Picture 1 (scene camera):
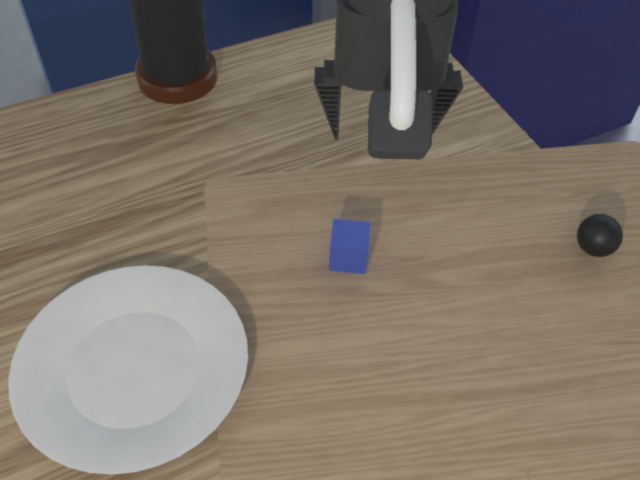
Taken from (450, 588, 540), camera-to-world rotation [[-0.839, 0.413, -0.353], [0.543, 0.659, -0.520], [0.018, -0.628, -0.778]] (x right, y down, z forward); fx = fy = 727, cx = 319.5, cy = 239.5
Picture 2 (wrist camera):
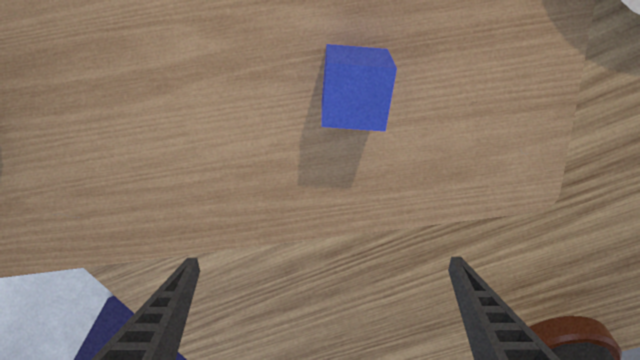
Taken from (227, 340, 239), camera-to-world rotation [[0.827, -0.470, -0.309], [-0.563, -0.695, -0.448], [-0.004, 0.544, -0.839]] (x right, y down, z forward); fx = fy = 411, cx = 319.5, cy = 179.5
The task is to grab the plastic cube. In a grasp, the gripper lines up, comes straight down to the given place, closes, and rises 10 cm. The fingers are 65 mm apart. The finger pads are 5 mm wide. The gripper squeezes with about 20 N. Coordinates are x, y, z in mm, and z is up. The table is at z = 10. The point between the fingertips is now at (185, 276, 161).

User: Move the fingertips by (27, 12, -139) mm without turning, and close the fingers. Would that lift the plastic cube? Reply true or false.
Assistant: false

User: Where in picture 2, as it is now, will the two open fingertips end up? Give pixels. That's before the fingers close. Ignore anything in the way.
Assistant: (289, 33) and (417, 32)
